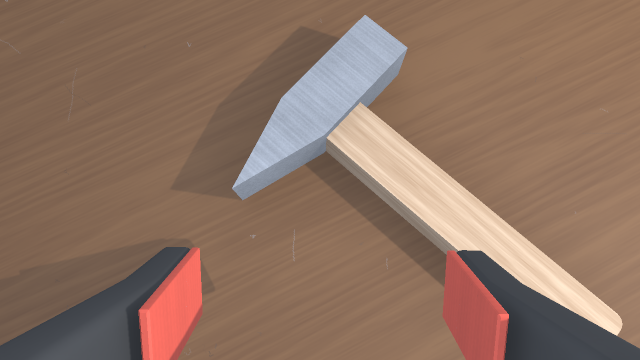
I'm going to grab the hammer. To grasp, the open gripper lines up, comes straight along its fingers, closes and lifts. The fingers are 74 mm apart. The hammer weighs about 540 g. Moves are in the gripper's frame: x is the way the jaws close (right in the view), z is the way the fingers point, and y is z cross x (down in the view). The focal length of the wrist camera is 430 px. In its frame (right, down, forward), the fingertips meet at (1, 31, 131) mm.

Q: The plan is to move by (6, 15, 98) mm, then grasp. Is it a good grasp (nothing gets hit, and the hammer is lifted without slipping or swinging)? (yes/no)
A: no
